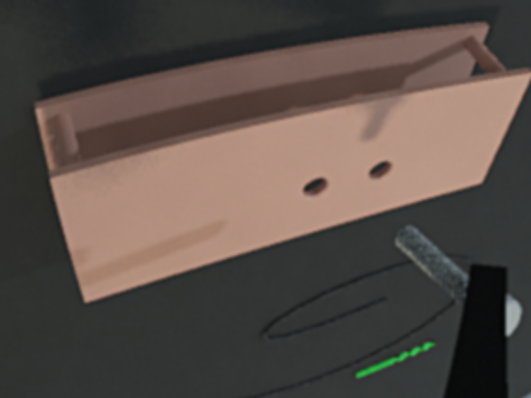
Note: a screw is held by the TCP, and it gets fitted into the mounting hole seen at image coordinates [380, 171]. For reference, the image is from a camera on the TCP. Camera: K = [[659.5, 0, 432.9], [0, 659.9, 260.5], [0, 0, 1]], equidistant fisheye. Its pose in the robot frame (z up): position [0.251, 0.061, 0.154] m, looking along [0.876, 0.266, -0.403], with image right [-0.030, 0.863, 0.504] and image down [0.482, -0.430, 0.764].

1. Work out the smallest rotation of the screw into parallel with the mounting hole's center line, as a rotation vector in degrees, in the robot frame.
[5, 20, 0]

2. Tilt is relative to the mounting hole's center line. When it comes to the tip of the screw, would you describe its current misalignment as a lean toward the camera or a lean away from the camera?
Away

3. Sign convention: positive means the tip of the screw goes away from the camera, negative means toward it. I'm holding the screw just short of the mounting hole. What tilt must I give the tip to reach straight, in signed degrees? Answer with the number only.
-18

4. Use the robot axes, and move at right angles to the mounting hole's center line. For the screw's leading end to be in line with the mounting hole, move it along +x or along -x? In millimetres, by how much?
+x, 12.3 mm

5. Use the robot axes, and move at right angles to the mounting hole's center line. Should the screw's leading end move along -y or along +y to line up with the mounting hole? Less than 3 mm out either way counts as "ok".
+y

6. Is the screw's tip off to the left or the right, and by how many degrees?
The left, 10°

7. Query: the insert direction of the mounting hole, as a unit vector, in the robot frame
[0.00, 0.00, -1.00]

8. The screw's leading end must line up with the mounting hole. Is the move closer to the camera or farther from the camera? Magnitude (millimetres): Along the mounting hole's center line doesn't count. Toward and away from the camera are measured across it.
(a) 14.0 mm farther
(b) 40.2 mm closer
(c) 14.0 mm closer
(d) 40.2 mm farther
a

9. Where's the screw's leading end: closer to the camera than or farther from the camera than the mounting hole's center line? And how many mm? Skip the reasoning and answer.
closer, 14.0 mm

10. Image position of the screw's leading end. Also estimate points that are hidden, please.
(405, 236)

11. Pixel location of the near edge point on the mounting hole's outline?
(376, 165)

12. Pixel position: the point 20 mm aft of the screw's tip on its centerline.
(452, 279)

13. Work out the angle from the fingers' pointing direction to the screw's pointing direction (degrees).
41 degrees

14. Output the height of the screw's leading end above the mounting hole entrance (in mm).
28.8 mm

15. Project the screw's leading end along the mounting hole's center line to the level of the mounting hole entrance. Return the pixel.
(353, 155)
